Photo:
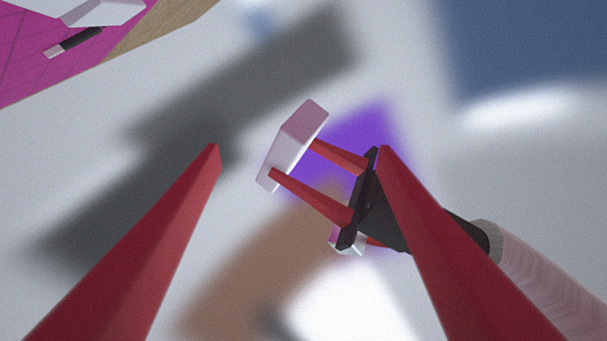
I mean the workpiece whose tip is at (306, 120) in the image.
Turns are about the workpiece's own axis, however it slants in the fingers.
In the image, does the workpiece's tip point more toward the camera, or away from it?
Toward

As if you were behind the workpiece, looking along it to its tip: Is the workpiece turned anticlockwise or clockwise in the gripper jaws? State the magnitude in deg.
Anticlockwise, 11°

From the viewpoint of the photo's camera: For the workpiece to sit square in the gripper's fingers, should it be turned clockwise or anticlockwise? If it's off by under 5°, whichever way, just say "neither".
Anticlockwise

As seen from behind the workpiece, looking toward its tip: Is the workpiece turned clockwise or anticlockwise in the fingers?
Anticlockwise
